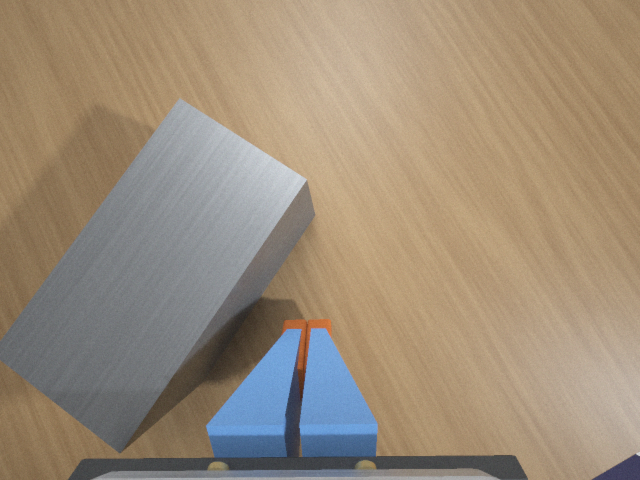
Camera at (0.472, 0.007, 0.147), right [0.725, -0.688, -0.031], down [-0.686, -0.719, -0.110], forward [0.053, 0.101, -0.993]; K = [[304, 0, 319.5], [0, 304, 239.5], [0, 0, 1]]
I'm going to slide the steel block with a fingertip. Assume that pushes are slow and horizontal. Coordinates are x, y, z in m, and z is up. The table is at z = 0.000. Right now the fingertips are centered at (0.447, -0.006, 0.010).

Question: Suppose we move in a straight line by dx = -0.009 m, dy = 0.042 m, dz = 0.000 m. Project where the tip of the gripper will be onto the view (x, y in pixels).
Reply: (229, 278)

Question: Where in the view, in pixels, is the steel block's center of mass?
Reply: (193, 267)

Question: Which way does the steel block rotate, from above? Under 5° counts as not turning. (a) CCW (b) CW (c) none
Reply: c
